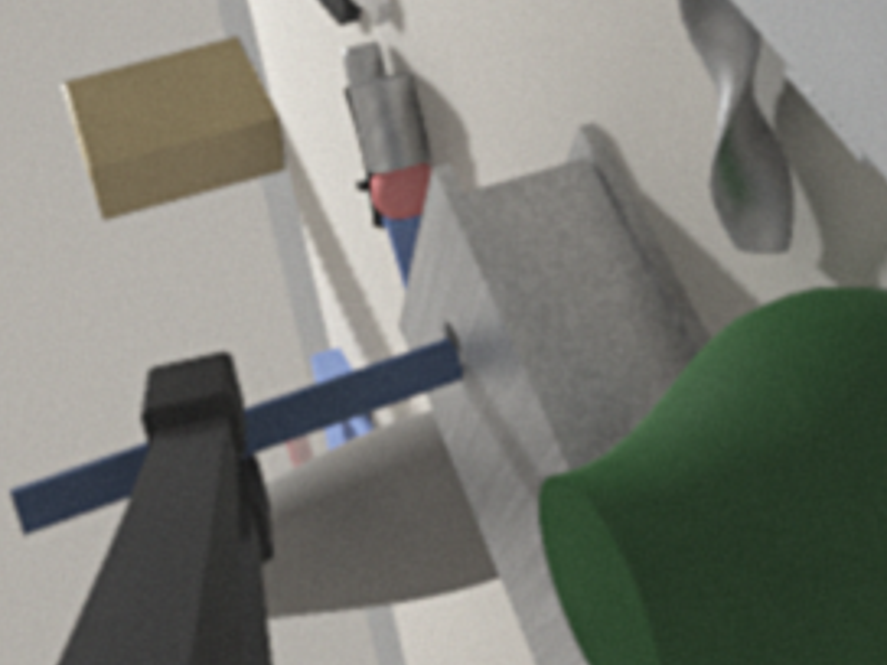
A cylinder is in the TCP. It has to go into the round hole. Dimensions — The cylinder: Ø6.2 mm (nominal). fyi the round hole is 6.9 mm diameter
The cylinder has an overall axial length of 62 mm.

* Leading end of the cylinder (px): (452, 359)
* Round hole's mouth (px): (453, 347)
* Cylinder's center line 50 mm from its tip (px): (105, 481)
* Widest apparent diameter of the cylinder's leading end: 45 px
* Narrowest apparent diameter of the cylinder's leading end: 16 px
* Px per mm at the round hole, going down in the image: 7.3
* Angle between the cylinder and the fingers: 74°
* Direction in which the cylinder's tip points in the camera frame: [0.93, -0.30, 0.20]
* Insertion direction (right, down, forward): [0.96, -0.27, 0.10]
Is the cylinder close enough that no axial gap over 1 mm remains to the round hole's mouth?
Yes
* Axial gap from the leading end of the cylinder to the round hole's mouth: 0.05 cm
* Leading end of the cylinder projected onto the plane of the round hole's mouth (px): (455, 358)
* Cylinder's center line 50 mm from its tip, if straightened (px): (100, 465)
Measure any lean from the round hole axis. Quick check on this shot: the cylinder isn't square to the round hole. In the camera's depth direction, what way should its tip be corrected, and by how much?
Toward the camera, 6°
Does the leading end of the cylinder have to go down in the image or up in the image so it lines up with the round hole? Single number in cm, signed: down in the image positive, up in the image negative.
-0.15
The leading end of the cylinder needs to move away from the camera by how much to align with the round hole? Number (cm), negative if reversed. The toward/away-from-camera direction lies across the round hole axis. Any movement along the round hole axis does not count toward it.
-0.07
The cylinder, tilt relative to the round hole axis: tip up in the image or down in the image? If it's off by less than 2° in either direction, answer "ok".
Up
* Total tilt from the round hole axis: 6°
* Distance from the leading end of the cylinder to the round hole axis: 0.17 cm
